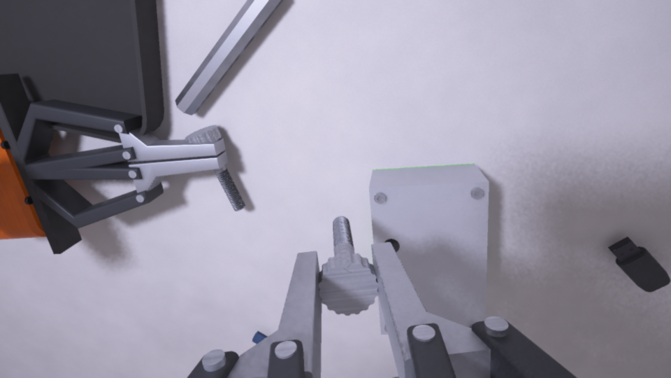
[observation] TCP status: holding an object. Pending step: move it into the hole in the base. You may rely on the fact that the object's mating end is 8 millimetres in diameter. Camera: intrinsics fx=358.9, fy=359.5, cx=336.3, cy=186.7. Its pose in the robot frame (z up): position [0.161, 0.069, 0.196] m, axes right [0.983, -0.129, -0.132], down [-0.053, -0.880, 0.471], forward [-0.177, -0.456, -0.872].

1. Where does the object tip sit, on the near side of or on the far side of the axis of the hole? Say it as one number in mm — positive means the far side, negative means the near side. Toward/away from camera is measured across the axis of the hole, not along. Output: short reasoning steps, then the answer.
Tip at x=341, y=223, hole at x=391, y=246
Gap along the axis ≈ 26.9 mm
Pushed straight in, it lands at x=348, y=202
Its miss has a component of 36.3 px to the near side
Scale that way ≈ 1.71 px/mm
Offset = 36.3 / 1.71 = 21.2 mm
=> -21.2
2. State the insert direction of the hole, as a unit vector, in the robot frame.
[0.00, -0.16, -0.99]
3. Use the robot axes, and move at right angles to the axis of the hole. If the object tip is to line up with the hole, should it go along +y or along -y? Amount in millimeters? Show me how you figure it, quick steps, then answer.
Move right ≈ 26.1 mm, along [0.98, -0.21, 0.03]
Move to the far side ≈ 21.2 mm, along [-0.21, -0.96, 0.16]
y: 26.1 × -0.21 + 21.2 × -0.96 = -25.8 mm
=> -y, 25.8 mm
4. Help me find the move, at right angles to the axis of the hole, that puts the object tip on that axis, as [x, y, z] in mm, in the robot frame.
[21.0, -25.9, 4.3]
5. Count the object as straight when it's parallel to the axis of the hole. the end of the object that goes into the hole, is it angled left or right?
left
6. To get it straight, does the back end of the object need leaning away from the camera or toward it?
Away from the camera
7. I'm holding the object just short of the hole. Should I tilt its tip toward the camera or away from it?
Toward the camera.
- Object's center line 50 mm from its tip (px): x=347, y=283
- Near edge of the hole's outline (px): x=392, y=238
